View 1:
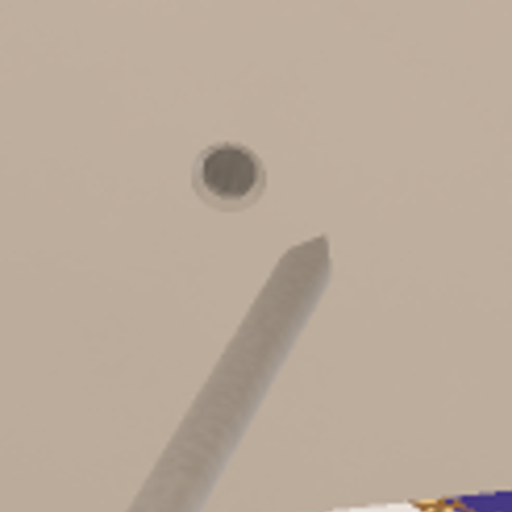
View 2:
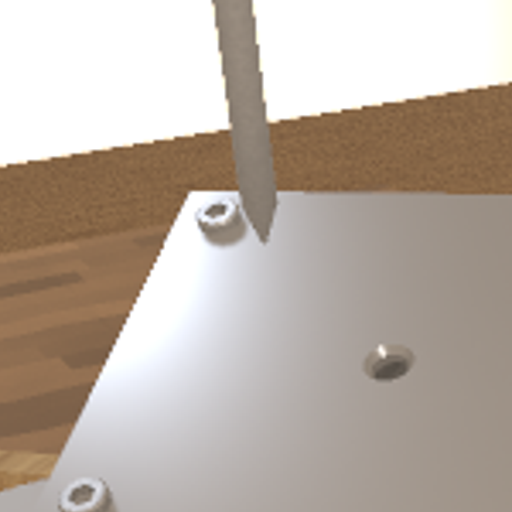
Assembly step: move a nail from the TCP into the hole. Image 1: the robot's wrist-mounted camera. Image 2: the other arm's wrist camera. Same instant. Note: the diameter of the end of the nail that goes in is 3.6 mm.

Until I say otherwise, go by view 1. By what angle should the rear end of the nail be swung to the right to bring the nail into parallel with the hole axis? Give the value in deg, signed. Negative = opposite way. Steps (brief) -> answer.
Leading end at (323, 239)
30 mm back along its center line: (205, 441)
If it were straight, that would be at (296, 453)
The difference has a component of 91.7 px to the left
At about 17.61 px/mm, that's 91.7 / 17.61 = 5.2 mm
Its rear end leans asin(5.2 / 30) = 10° that way, so its leading end points to the right
Answer: 10
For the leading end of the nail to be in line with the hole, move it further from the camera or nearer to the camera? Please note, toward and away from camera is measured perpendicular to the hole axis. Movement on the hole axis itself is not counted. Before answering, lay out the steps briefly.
View 1: leading end at (323, 239), hole at (228, 177)
View 2: leading end at (264, 241), hole at (388, 362)
Let g be the gap along the axis, d the offset away from view 1's camera, and s the offset to the right in view 1
s ≈ 7.2 mm
In view 1 it looks 2.7 mm out along the axis: 0.4 g + 0.92 d - 0.04 s = 2.7
In view 2 it looks 15.0 mm out along the axis: 0.73 g + 0.48 d + 0.48 s = 15.0
Solving: g = 19.2 mm, d = -5.1 mm
Answer: Further
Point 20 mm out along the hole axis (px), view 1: (204, 292)
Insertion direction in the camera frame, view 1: [0.17, -0.32, 0.93]
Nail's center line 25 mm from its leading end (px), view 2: (238, 45)
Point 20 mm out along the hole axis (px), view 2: (349, 221)
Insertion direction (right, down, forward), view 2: [0.12, 0.71, 0.69]
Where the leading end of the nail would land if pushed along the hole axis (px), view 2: (307, 375)
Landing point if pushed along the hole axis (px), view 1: (337, 132)
